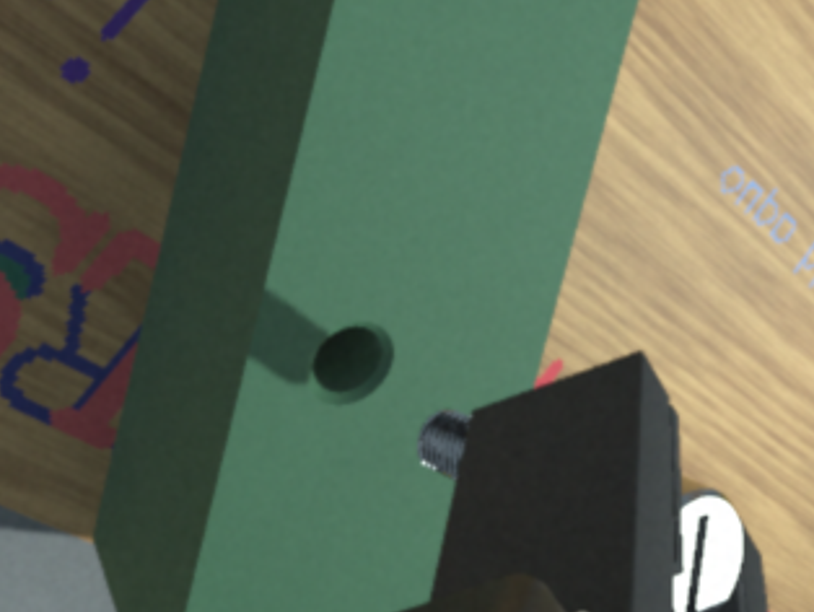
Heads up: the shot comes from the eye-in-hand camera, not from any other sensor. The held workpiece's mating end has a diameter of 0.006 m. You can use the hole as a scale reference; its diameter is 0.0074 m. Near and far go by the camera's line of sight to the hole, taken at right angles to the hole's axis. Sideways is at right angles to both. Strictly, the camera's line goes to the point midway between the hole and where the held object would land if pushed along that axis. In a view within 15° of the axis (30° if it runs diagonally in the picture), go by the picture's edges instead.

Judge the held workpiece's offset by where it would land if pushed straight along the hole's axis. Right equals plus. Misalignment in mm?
2.4 mm
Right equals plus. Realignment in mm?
-2.4 mm
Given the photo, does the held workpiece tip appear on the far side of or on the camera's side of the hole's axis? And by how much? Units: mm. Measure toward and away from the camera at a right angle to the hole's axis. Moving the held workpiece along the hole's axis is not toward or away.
6.5 mm to the far side
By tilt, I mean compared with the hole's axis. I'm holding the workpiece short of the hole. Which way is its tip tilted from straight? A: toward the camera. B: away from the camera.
B
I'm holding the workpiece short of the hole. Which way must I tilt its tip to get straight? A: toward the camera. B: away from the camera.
A
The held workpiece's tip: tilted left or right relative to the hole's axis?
Left
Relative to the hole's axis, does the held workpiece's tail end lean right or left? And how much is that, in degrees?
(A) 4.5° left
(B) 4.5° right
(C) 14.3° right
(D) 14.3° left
C
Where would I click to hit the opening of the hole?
(351, 363)
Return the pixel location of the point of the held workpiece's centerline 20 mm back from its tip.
(566, 499)
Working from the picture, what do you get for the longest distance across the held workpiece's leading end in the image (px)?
62
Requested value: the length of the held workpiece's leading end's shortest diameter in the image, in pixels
45
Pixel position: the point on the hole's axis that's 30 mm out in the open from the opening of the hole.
(475, 527)
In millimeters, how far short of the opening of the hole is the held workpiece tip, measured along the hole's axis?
10.5 mm
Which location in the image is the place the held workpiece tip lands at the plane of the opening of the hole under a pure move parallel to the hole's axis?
(400, 387)
